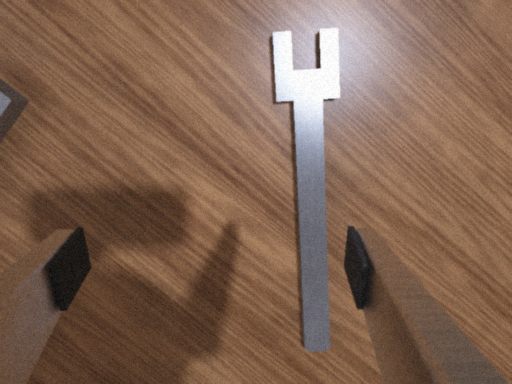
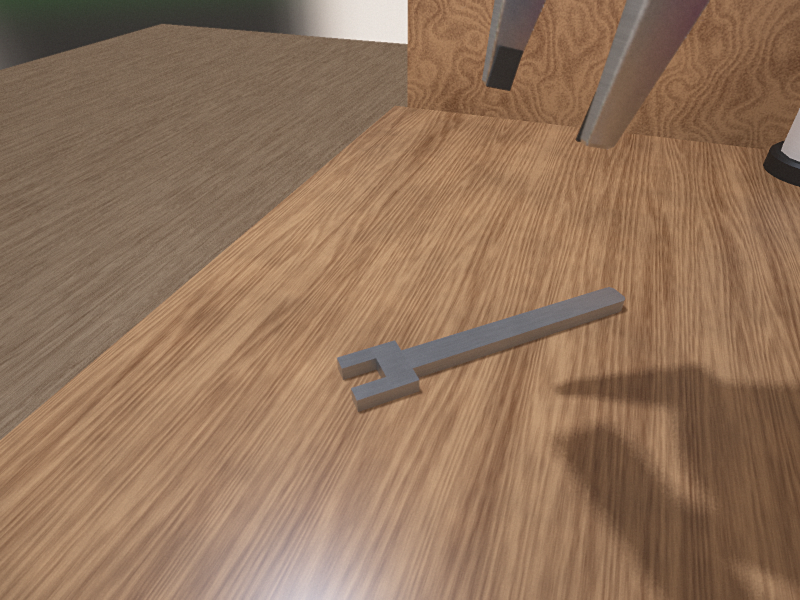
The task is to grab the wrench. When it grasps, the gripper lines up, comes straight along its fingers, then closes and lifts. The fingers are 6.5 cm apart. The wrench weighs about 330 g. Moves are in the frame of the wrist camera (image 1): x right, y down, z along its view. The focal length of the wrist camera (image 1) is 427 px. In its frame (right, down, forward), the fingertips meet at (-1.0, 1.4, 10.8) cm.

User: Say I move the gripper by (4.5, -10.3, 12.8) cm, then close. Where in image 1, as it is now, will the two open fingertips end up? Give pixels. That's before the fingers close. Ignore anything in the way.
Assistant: (260, 29) and (378, 29)

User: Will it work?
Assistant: No.

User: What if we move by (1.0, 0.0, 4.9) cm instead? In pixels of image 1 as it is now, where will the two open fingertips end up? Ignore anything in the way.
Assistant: (167, 230) and (344, 229)
